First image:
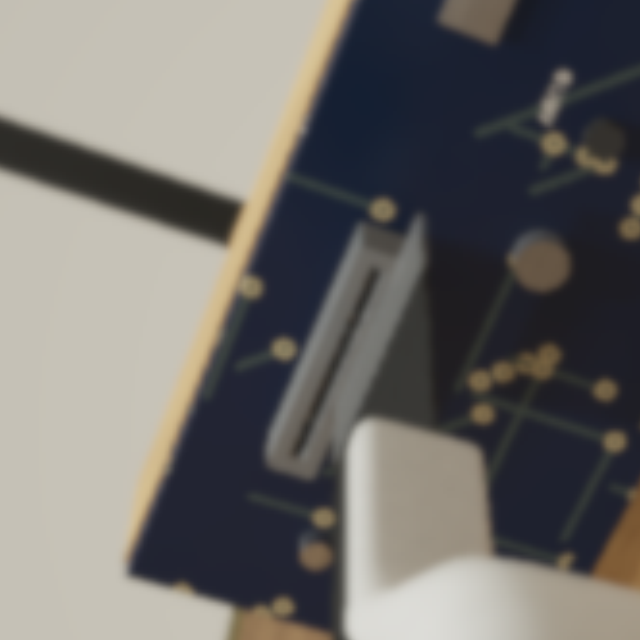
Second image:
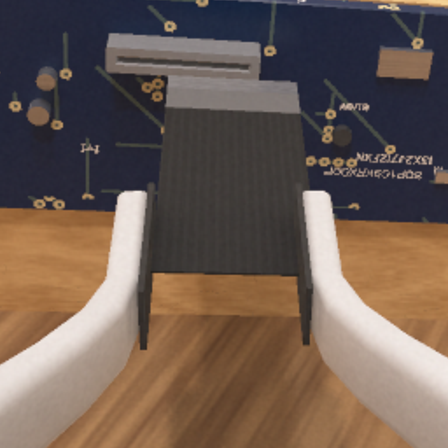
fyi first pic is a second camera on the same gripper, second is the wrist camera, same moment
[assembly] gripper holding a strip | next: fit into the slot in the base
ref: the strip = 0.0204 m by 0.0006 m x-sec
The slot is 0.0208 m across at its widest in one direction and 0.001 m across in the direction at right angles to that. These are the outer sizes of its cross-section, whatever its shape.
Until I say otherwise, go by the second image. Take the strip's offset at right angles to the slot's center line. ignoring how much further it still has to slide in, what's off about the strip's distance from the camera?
it's too far

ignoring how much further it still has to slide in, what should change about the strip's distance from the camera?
make it closer

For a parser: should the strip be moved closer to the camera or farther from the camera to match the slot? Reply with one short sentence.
It should be moved closer to the camera.

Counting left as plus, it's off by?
-8 mm

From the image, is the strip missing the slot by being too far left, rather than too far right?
No

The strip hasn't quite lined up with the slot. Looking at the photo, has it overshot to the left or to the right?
It has overshot to the right.

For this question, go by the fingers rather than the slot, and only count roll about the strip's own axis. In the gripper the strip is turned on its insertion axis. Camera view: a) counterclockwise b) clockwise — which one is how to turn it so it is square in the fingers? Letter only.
a

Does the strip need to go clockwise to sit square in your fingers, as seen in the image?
No
